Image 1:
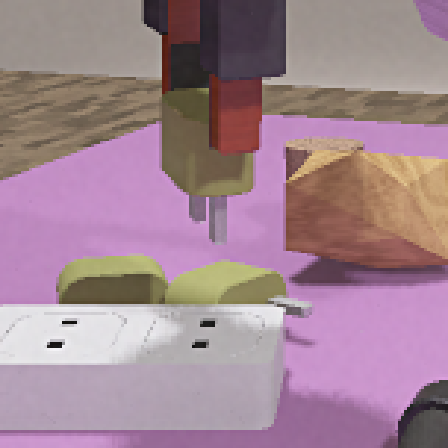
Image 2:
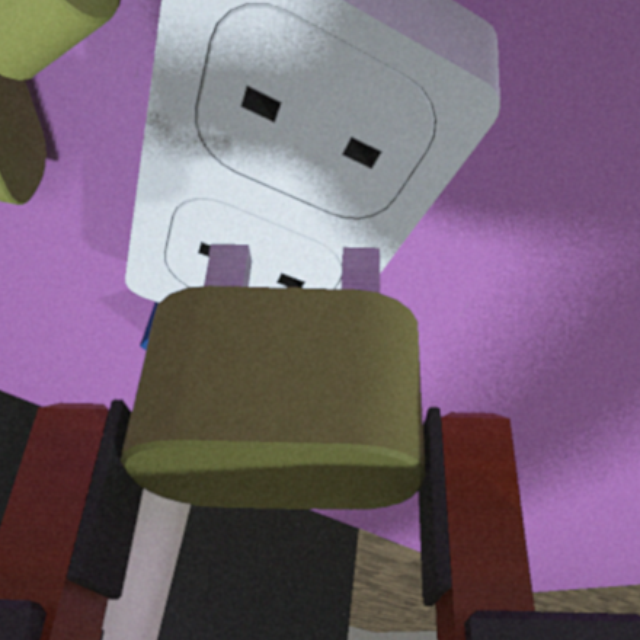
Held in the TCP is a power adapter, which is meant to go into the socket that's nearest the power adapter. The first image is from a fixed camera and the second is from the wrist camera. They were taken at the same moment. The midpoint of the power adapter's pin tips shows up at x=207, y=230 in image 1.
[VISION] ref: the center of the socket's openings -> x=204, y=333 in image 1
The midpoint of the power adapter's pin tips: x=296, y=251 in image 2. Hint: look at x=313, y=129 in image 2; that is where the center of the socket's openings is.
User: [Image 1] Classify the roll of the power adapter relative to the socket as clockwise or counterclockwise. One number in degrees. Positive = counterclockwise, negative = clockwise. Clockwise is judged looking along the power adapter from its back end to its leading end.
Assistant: 24

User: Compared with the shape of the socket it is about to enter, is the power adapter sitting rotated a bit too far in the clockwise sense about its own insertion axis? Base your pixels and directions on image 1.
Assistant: No
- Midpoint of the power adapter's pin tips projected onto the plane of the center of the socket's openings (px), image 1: x=209, y=334
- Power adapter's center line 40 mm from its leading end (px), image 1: x=207, y=109
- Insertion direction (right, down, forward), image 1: [0.00, 0.99, 0.15]

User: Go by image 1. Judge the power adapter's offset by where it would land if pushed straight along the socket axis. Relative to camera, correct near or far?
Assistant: Far
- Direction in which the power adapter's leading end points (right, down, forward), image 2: [0.02, -0.88, 0.47]

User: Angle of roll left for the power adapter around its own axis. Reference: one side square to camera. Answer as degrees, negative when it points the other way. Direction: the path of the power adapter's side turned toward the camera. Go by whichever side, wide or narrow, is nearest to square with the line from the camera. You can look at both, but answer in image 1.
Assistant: -17

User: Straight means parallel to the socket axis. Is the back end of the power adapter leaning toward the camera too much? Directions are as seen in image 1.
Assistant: Yes
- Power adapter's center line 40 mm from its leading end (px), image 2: x=277, y=469
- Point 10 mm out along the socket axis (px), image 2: x=305, y=162
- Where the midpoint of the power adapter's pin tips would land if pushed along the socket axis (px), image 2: x=322, y=126

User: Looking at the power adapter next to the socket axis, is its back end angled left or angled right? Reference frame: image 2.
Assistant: Right

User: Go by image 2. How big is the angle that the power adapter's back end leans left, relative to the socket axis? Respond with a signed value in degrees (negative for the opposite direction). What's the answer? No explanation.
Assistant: -5
